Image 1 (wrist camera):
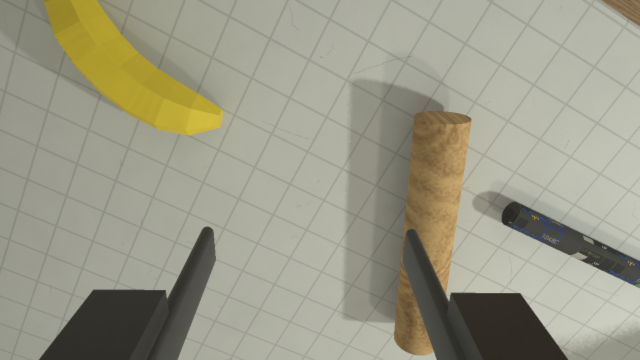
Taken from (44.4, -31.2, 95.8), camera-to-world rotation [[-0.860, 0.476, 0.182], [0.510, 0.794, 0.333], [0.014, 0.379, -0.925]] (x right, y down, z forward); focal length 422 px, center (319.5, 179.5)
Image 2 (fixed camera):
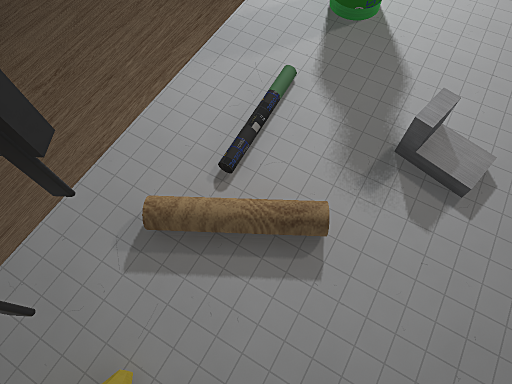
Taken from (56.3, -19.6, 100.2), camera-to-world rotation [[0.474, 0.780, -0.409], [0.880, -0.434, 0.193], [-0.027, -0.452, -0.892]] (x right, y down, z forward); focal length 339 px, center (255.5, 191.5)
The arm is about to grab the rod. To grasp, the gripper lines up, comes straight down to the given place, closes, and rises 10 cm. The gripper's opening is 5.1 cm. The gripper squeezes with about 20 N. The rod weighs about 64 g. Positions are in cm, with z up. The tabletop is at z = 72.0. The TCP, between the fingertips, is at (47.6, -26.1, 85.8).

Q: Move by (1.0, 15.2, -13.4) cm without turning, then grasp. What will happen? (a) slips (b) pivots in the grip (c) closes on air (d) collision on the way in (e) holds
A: e

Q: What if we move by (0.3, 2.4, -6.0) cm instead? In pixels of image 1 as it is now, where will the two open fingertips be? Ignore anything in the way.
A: (273, 216) and (394, 217)

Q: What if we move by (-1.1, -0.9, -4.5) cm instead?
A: (253, 146) and (395, 148)

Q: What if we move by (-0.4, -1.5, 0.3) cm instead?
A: (190, 199) and (392, 201)
